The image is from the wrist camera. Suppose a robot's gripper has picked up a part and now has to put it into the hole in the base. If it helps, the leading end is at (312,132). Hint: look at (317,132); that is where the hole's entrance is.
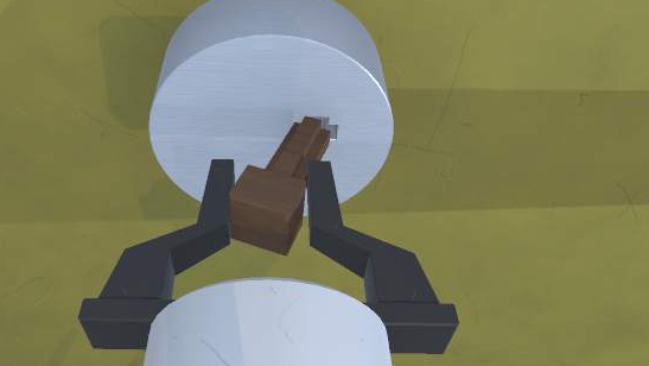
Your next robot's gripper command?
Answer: Swing the part's tail end 21° right and 8° farther from the camera, pivoting on its leading end. Shift the part 2 mm right and 4 mm farther from the camera. Then push it straight in.
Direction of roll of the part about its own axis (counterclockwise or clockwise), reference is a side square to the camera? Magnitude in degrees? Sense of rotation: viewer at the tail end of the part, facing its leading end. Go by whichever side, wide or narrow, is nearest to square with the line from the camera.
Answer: counterclockwise, 20°
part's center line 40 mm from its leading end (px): (269,206)
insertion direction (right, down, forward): [0.01, -0.72, 0.69]
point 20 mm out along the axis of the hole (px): (320,172)
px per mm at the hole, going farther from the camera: 2.1
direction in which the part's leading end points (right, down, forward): [0.37, -0.61, 0.70]
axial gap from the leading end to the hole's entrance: 4 mm
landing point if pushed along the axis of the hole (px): (312,124)
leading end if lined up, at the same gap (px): (318,139)
